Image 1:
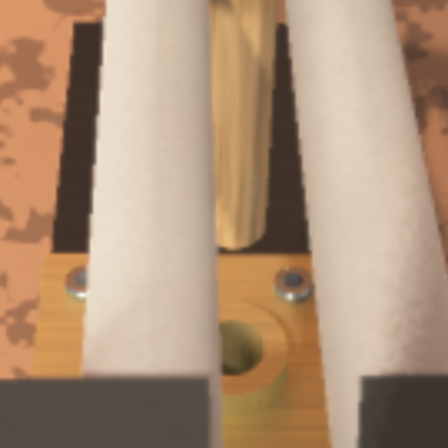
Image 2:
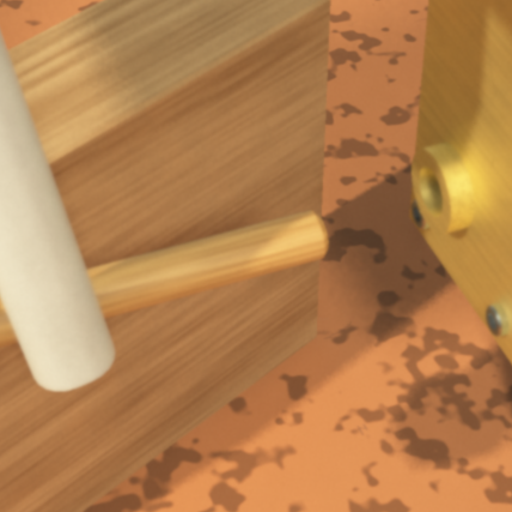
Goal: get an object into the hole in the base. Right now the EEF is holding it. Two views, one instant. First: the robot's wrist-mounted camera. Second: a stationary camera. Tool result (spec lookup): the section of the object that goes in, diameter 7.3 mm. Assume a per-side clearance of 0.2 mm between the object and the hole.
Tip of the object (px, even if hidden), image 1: x=232, y=228
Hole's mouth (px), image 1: x=231, y=347
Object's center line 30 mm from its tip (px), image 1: x=240, y=26
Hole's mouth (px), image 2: x=431, y=191
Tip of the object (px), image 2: x=321, y=232
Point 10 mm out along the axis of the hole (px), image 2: x=369, y=208
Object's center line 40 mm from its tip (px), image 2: x=53, y=305
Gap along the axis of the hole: 17.7 mm
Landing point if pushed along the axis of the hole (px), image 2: x=429, y=203
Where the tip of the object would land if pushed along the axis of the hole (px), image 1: x=231, y=331

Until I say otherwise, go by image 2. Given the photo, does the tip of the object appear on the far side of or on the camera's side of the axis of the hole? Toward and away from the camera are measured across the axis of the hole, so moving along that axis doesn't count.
Far side

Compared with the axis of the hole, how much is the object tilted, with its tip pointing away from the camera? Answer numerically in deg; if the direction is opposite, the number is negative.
-2

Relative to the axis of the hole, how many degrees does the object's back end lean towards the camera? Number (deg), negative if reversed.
-2

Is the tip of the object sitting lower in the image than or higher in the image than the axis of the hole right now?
Lower

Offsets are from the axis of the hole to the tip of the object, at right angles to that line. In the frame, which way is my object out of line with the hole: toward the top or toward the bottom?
bottom
